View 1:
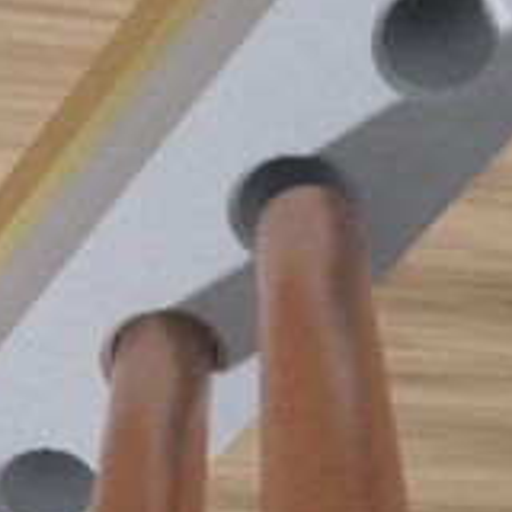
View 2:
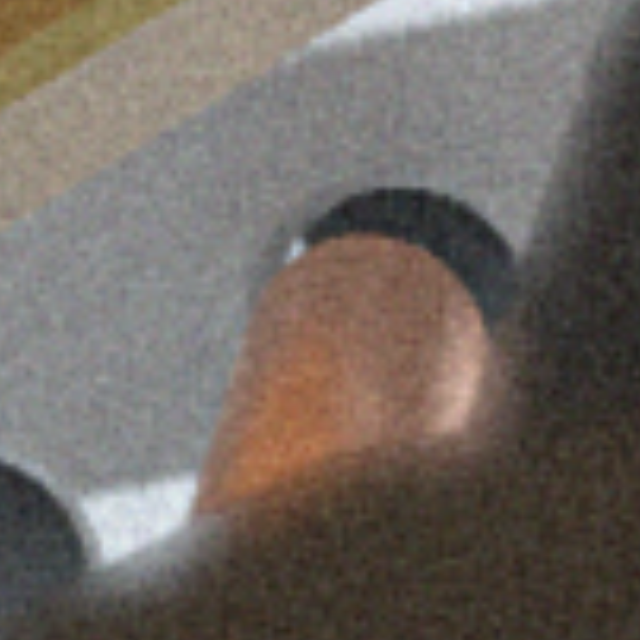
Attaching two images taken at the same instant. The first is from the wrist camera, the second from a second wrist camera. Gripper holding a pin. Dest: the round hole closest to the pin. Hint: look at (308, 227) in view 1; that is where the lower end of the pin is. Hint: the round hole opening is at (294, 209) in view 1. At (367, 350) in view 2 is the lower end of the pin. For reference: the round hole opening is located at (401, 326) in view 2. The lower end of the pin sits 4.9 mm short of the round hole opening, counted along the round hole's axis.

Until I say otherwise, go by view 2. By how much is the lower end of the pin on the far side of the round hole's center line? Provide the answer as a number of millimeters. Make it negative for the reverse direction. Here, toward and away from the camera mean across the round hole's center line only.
0

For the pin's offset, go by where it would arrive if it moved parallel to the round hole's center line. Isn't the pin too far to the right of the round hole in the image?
No
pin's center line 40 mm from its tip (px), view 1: (327, 427)
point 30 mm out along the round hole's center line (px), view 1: (304, 341)
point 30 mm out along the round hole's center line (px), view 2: (356, 578)
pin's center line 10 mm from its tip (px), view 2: (351, 427)
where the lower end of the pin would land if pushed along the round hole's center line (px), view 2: (374, 316)
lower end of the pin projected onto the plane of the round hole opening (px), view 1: (307, 209)
